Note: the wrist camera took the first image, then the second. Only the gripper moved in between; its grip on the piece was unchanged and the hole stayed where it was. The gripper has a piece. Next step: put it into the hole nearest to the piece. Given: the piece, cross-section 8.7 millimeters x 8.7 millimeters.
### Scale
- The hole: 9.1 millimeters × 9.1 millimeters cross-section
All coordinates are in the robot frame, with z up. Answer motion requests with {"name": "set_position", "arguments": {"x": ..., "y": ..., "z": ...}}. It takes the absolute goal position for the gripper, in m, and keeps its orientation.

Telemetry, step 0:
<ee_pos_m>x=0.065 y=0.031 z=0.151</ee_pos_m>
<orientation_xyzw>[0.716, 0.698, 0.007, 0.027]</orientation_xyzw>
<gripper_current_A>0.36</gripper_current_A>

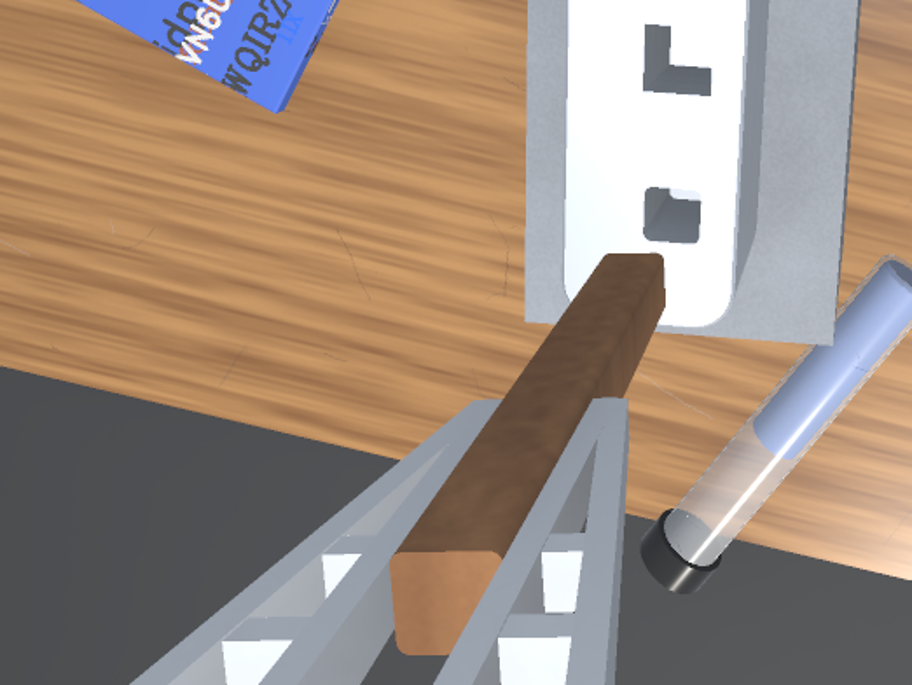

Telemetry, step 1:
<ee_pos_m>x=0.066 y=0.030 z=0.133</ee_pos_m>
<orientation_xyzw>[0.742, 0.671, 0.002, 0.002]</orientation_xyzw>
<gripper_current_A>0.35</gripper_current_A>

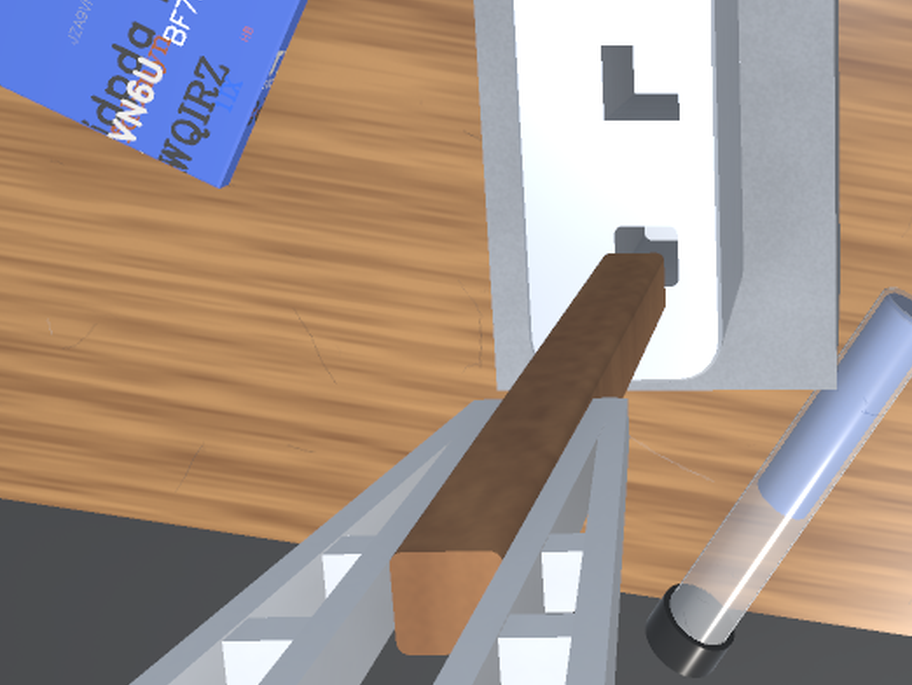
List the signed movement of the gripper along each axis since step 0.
x=0.001 y=-0.001 z=-0.018
